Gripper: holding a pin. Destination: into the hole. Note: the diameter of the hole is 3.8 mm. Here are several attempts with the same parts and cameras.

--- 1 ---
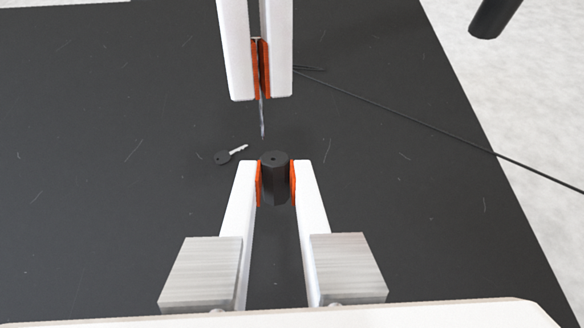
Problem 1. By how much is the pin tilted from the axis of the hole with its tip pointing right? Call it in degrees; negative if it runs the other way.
0
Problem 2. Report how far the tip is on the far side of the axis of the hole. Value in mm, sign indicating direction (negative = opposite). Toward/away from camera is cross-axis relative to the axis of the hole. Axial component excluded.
-3.7

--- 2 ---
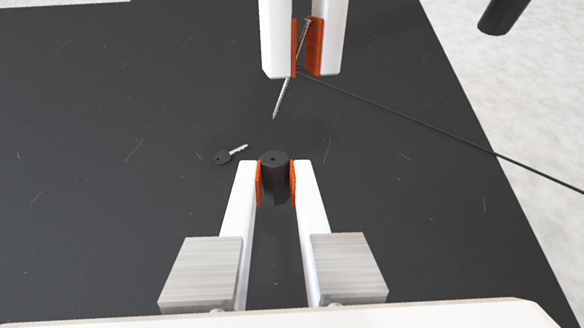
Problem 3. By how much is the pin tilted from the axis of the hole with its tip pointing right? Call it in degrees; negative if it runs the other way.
-21
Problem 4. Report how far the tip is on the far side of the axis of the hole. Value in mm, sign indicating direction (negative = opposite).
1.6

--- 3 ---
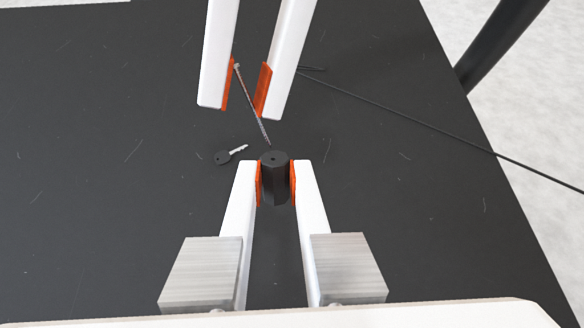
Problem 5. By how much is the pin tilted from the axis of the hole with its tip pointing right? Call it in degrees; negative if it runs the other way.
18
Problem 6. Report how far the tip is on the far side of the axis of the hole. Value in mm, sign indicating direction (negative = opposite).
3.5

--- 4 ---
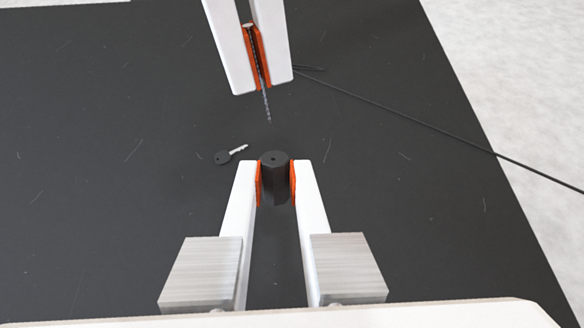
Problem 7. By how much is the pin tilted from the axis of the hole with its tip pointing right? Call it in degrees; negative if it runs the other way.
9
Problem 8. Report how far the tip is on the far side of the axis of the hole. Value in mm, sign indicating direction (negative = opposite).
3.1

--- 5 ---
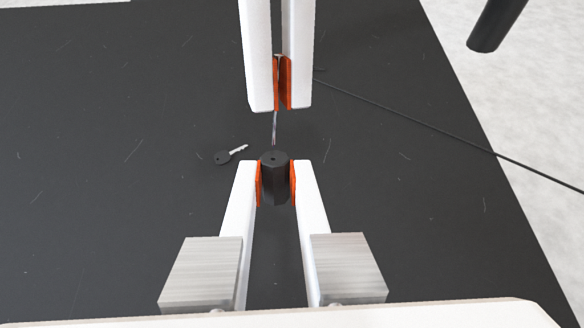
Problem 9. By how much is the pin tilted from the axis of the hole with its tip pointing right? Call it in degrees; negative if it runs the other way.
-5
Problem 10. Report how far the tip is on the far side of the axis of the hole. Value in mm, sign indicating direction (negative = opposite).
-0.5

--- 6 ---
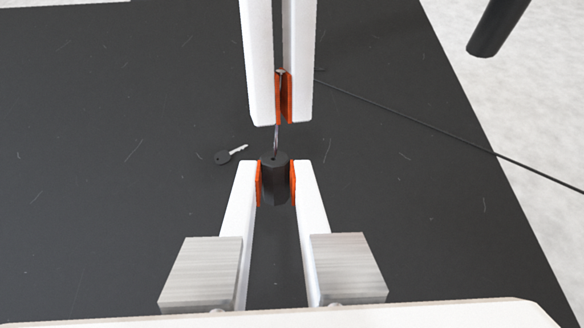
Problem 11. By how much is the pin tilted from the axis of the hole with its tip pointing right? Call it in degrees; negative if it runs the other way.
-5
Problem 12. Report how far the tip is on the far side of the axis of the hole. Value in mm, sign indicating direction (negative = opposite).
-2.0

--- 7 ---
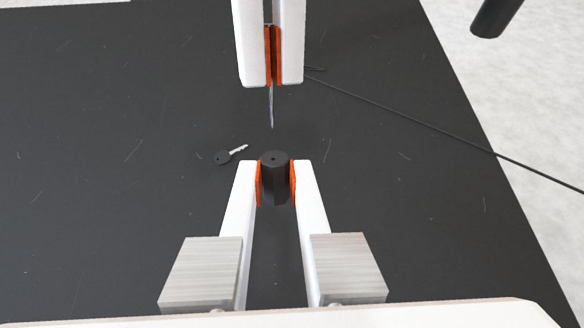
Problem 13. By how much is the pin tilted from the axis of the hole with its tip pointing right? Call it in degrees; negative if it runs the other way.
0
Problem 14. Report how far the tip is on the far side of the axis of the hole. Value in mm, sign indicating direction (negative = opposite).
0.0

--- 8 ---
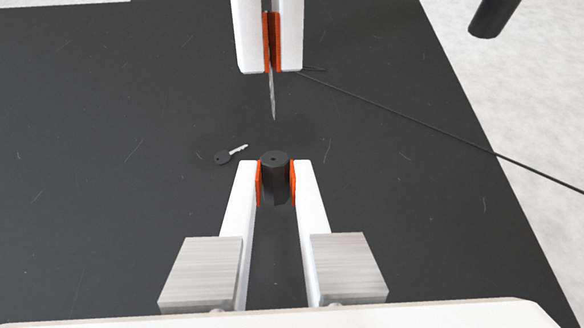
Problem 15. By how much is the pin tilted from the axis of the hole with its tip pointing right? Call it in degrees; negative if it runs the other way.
3
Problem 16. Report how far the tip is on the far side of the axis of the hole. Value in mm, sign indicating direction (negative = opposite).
0.6
